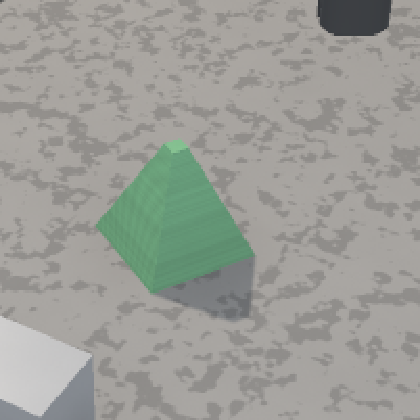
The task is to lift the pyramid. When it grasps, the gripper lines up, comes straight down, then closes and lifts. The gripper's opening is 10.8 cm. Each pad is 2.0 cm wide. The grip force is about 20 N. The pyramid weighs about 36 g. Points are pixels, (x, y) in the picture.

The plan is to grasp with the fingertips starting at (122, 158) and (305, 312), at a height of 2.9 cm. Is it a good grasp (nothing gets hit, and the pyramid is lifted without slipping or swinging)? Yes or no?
Yes
